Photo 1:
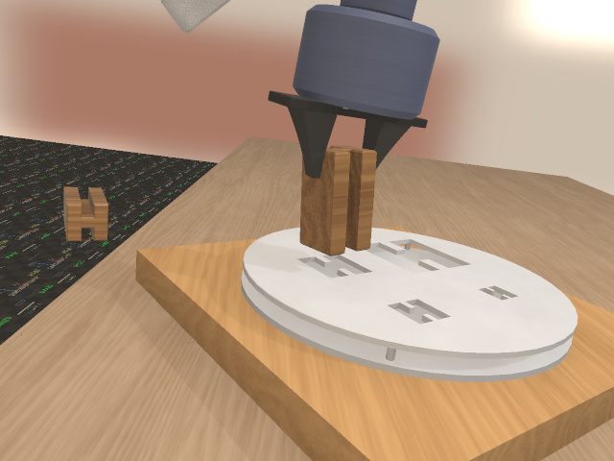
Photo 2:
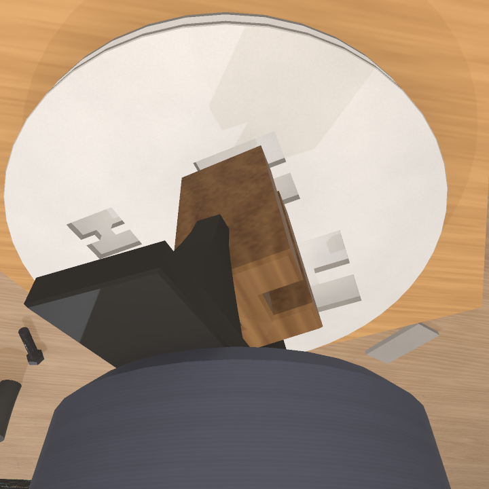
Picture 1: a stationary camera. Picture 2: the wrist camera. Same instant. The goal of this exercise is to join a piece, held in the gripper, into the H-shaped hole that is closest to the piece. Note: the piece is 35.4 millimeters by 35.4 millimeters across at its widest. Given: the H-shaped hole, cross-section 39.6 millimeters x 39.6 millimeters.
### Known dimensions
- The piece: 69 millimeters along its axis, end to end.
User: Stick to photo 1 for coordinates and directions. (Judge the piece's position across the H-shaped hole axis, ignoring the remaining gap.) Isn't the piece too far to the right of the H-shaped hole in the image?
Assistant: No

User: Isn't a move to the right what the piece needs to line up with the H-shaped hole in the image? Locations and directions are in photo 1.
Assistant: Yes

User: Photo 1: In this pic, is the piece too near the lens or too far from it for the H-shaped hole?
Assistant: Too near

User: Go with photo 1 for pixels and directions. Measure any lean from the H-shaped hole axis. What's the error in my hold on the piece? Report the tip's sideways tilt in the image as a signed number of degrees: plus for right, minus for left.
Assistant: 5°
